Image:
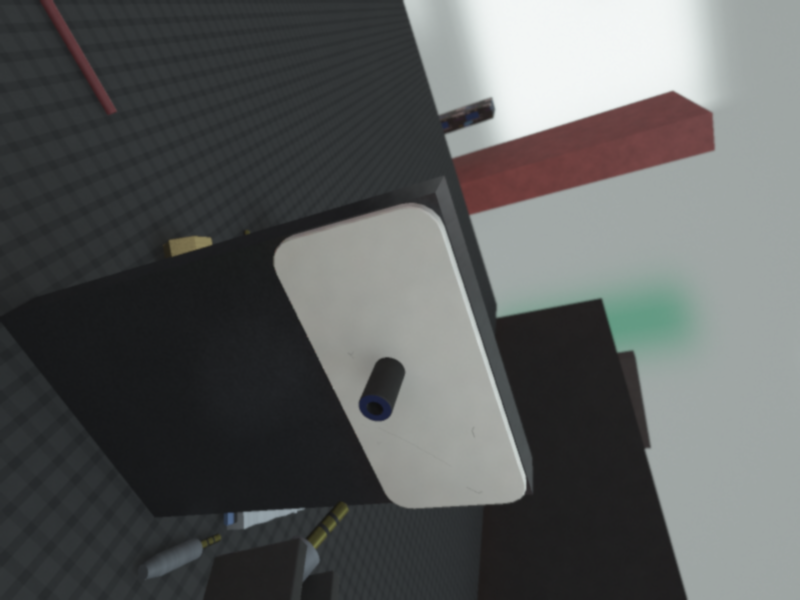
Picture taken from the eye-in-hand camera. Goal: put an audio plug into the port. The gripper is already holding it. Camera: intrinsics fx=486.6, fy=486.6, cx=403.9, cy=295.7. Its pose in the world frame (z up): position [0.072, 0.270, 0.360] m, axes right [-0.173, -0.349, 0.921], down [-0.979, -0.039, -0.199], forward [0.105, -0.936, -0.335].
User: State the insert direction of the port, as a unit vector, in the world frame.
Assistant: [0.52, -0.85, 0.00]
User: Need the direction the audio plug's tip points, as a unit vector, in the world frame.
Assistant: [0.36, -0.88, 0.30]
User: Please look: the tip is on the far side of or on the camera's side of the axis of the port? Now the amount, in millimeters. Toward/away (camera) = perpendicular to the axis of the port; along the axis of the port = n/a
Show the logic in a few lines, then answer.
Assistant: Tip at (344, 505), port at (374, 408)
Gap along the axis ≈ 10.3 mm
Pushed straight in, it lands at (356, 472)
Its miss has a component of 66.3 px away from the camera
Scale that way ≈ 2.78 px/mm
Offset = 66.3 / 2.78 = 23.8 mm
So: far side, 23.8 mm
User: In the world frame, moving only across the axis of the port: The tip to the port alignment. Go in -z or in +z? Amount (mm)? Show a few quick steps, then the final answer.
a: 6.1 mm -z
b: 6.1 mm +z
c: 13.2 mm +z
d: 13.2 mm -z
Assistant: Move right ≈ -1.3 mm, along [-0.51, -0.31, 0.80]
Move away from the camera ≈ -23.8 mm, along [-0.68, -0.42, -0.60]
z: -1.3 × 0.8 + -23.8 × -0.6 = 13.2 mm
So: c
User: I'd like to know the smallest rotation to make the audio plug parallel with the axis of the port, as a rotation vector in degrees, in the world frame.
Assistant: [15, 9, 9]
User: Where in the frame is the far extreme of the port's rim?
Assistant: (372, 414)
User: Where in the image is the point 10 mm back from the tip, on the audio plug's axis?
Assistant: (317, 536)
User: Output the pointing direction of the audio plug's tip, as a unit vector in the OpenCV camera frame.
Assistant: [0.52, -0.38, 0.77]
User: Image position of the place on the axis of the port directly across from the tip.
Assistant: (362, 440)
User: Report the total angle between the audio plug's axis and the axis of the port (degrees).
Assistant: 19°
